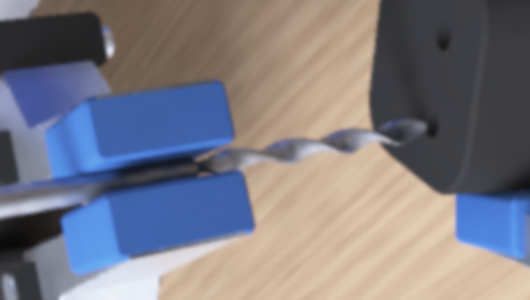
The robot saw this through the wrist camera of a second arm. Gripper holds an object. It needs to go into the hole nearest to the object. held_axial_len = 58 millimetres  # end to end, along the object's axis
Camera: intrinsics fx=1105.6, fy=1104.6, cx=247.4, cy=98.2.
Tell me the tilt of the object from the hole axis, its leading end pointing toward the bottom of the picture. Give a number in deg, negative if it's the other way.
-7
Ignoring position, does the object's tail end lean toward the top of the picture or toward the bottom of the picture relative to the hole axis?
Down
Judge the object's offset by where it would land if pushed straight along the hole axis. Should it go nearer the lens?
Yes
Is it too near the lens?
No
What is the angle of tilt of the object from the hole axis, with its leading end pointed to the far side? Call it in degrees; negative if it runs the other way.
9
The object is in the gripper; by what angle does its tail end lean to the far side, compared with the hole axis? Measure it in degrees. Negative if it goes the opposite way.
-9
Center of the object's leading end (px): [420, 128]
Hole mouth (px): [431, 124]
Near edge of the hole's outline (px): [438, 124]
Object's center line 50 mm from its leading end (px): [36, 196]
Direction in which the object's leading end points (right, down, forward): [0.88, -0.13, 0.46]
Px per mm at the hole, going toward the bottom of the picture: 8.1
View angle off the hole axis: 62°
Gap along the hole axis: 0.3 mm
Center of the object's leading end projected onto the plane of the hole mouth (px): [422, 128]
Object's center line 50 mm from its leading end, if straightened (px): [17, 141]
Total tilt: 11°
